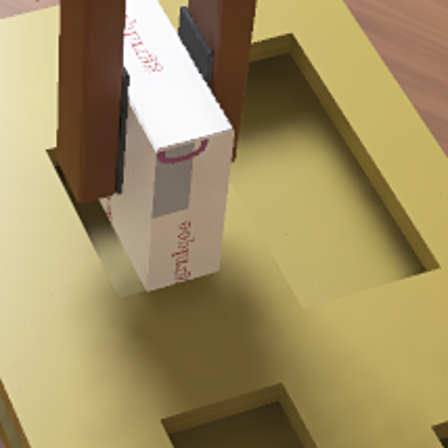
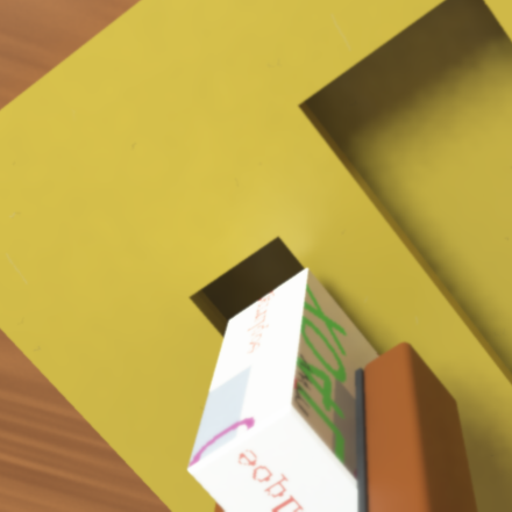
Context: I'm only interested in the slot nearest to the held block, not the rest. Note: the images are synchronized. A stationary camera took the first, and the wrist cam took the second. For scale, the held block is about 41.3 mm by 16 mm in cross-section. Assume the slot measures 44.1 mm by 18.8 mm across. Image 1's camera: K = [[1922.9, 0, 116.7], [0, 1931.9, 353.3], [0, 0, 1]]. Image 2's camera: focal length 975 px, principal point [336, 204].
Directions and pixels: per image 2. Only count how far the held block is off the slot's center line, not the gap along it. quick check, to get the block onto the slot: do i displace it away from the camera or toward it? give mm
toward the camera, 1.6 mm
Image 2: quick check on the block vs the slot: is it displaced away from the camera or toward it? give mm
away from the camera, 1.6 mm
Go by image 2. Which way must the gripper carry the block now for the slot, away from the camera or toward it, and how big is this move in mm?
Toward the camera, 1.6 mm.
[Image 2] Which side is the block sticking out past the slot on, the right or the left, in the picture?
right
